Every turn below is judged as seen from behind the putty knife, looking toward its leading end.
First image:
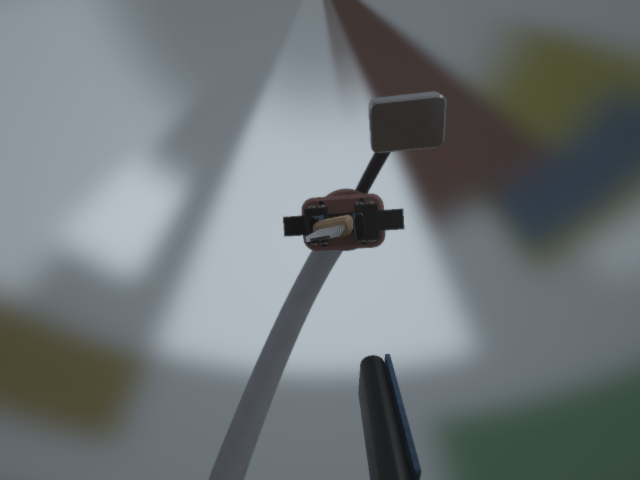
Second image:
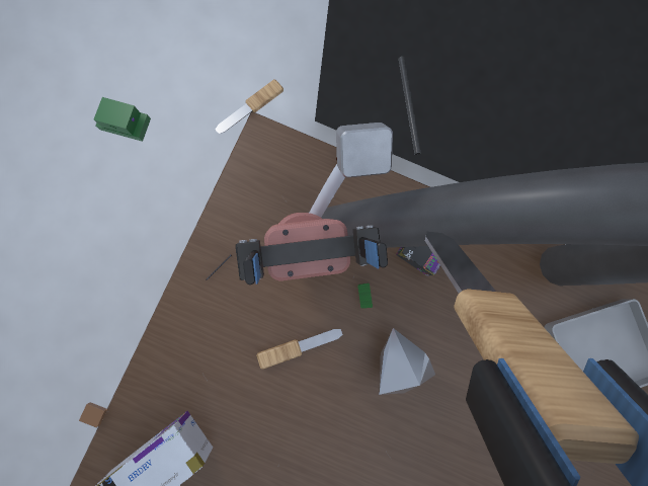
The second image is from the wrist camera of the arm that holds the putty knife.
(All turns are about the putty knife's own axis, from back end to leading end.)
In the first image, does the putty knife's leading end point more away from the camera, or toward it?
toward
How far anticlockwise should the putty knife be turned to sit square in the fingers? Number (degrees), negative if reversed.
7
